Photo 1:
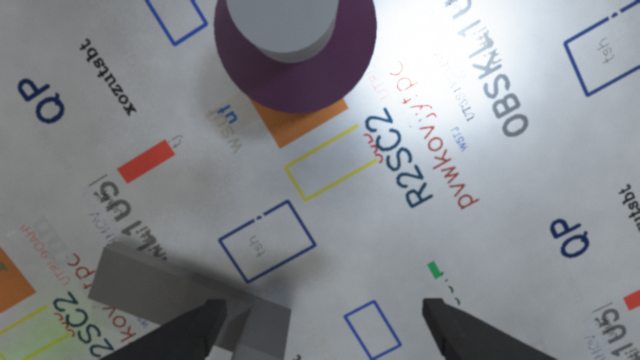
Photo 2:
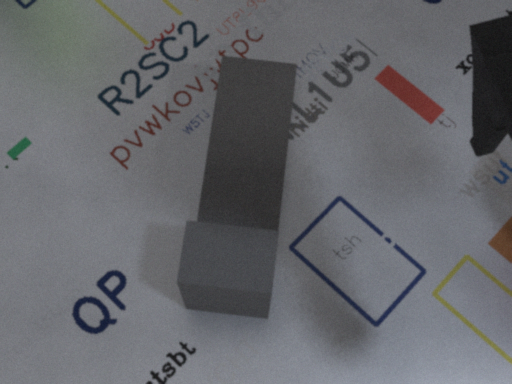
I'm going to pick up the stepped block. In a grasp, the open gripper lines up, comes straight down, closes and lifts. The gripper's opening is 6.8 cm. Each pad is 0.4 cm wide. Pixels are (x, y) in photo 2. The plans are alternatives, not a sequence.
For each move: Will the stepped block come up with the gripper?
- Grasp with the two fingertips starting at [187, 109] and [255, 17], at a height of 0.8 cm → No
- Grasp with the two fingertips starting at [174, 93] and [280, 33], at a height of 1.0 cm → No
